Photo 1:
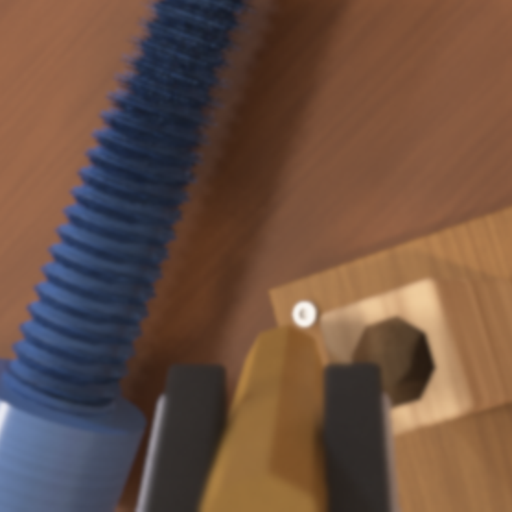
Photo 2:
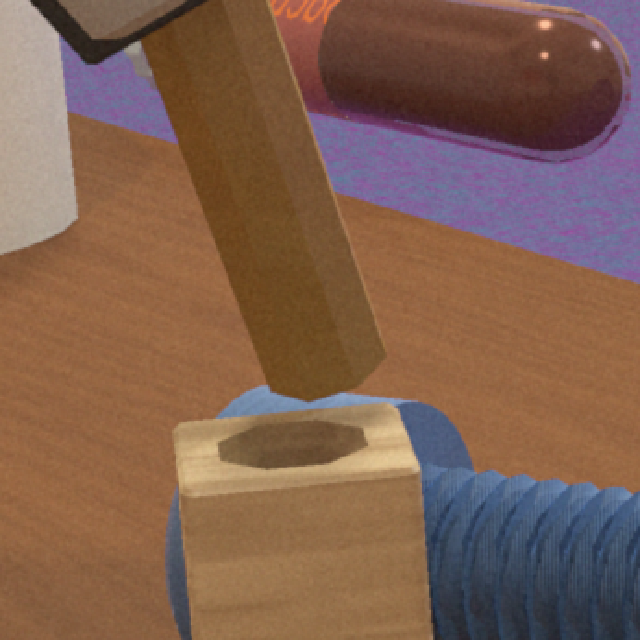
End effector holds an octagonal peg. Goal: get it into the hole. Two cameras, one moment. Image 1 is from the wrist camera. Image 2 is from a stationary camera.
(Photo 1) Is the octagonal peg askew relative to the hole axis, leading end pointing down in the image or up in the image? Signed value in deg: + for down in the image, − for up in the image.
-10.0
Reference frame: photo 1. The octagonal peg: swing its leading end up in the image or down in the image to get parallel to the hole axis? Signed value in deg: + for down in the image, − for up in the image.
+10.0
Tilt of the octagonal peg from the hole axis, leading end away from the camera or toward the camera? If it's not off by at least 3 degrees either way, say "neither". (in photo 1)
Away
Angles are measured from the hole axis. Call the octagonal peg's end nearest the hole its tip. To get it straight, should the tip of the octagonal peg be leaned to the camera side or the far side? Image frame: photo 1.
Lean it 21.7° to the camera side.
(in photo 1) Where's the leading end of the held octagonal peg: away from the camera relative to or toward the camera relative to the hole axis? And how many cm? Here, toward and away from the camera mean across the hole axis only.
1.38 cm away
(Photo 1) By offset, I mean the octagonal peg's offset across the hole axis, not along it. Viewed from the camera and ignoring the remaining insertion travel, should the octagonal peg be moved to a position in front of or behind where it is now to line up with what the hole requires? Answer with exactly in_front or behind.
in_front
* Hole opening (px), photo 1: (393, 362)
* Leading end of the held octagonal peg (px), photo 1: (284, 363)
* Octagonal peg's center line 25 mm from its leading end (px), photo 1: (279, 405)
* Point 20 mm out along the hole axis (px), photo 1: (332, 371)
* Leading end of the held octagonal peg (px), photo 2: (325, 359)
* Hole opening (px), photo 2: (292, 444)
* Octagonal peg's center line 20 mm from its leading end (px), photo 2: (250, 147)
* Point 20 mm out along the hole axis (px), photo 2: (269, 172)
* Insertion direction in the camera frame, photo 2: [0.08, 0.96, 0.27]
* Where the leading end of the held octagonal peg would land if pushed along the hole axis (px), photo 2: (327, 386)
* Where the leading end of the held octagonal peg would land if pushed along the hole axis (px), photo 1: (291, 362)
